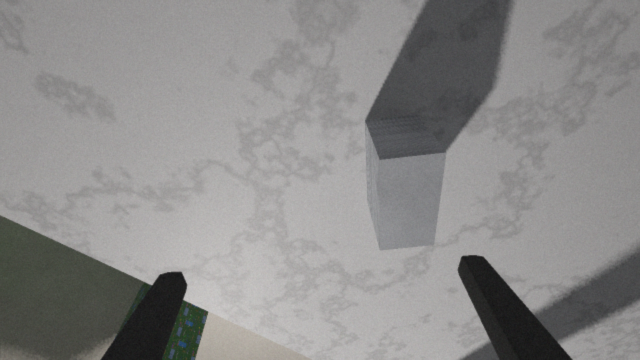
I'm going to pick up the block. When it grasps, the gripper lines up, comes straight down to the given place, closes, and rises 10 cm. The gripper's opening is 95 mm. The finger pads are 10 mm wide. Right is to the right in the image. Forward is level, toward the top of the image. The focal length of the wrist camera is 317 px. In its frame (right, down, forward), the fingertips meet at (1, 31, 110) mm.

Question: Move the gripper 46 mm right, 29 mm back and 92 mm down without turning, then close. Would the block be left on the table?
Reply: No
